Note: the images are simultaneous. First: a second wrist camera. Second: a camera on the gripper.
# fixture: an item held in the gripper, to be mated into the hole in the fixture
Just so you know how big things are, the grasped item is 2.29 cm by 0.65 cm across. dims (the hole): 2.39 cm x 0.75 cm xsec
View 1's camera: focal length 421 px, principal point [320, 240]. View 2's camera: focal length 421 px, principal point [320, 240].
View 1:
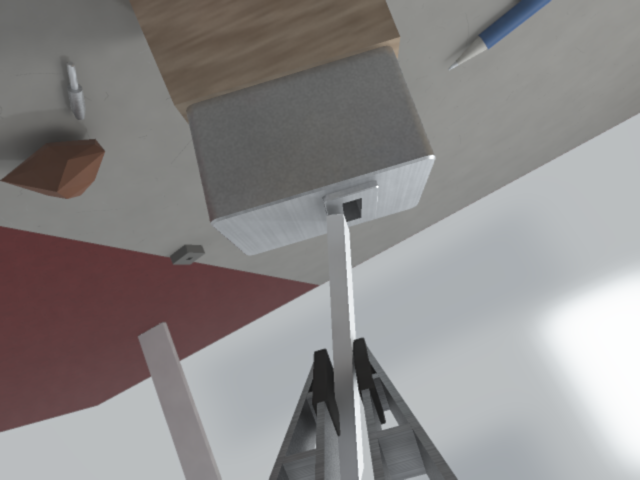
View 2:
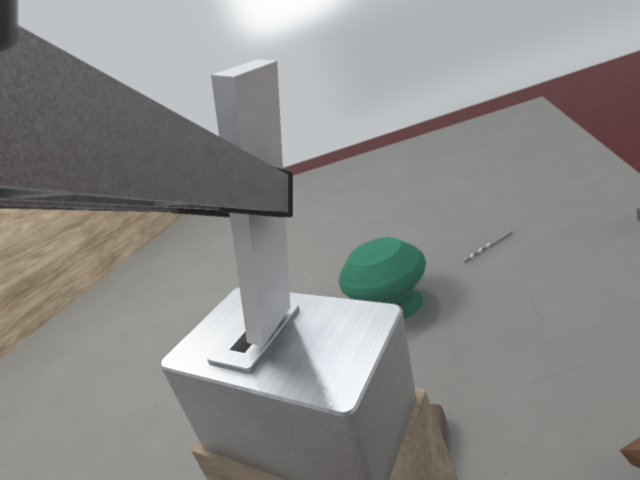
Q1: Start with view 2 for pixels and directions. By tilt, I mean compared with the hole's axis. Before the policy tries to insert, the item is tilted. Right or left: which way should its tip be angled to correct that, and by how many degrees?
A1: Right, 10 degrees

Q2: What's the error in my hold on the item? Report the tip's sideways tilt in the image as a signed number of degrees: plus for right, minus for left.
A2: -10°

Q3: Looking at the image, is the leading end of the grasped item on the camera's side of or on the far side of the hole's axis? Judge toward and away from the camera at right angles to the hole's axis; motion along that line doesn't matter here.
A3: Camera's side

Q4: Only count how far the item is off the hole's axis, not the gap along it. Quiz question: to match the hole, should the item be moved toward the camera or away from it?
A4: Away from it

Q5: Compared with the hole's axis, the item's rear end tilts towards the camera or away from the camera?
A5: Towards

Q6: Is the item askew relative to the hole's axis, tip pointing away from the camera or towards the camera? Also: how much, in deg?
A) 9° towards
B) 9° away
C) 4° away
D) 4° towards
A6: B

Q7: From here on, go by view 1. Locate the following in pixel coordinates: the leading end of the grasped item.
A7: [338, 222]

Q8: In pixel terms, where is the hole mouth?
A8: [352, 211]

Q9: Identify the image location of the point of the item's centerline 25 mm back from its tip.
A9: [341, 284]

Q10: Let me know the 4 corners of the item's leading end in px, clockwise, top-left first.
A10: [326, 215], [343, 213], [349, 229], [334, 231]

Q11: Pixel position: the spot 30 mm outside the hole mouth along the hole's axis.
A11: [375, 282]

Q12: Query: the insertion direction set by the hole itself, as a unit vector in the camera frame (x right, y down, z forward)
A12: [-0.27, -0.92, 0.27]

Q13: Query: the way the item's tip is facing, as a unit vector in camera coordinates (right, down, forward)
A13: [-0.04, -0.97, 0.25]

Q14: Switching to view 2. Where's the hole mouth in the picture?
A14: [254, 330]

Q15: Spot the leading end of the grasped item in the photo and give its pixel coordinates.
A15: [269, 324]

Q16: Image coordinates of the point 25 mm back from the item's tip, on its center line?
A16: [265, 271]

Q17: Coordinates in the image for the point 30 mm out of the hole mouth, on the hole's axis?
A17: [230, 264]

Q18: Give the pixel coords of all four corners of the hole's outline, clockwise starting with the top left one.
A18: [263, 309], [278, 312], [244, 353], [228, 350]

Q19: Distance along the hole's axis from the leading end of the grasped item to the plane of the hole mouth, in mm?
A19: 2.4 mm

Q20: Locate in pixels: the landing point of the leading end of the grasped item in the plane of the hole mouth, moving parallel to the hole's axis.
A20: [271, 329]

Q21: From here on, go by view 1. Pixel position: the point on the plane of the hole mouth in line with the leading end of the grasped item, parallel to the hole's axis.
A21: [336, 217]
